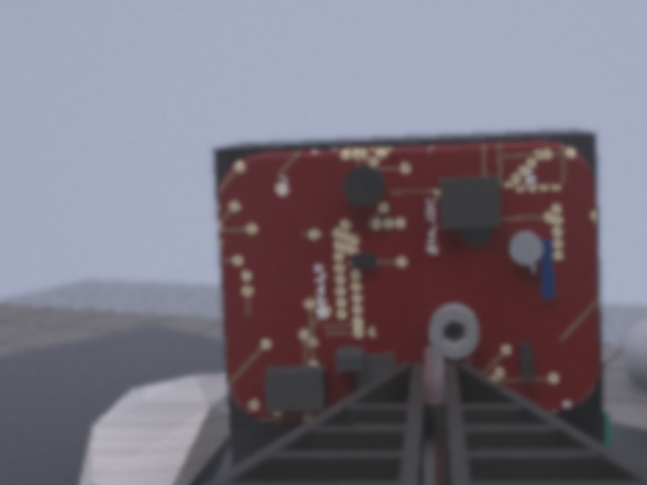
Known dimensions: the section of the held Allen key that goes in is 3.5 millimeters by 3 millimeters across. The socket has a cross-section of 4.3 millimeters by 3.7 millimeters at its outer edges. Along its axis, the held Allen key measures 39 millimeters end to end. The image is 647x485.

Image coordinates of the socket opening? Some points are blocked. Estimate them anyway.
(454, 333)
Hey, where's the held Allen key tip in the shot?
(434, 352)
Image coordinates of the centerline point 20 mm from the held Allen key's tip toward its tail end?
(434, 381)
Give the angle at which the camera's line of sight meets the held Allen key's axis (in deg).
13.0
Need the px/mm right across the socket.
5.6
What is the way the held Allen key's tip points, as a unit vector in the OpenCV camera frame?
[0.01, -0.09, 1.00]
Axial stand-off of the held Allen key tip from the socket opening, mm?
Unclear from nearly end-on: probably 2 to 22 mm. A side view would settle it.
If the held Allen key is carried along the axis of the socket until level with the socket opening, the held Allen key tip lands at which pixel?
(434, 345)
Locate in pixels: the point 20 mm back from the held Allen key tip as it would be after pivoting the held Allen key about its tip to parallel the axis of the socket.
(434, 382)
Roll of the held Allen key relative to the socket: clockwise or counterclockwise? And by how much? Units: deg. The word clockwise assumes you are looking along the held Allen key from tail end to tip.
Can't tell exactly from this view: probably between 31.0° clockwise and 3.0° counterclockwise. I'd look again from closer, or from another side.
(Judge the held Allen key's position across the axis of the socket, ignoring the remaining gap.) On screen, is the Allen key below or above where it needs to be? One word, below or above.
below
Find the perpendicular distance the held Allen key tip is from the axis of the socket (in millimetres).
4
